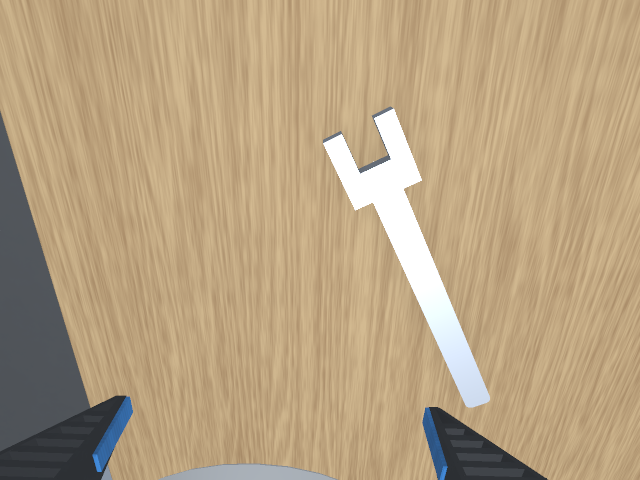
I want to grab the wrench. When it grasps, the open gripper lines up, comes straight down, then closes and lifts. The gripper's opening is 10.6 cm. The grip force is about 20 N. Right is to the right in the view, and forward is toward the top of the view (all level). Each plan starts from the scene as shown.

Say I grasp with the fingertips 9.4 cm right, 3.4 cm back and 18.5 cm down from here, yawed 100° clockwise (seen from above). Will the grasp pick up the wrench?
No

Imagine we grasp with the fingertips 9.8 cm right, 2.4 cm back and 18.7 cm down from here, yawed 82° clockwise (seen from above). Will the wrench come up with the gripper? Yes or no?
No

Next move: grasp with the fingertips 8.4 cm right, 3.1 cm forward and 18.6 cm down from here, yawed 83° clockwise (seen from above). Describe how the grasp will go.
A finger hits the wrench on the way in.
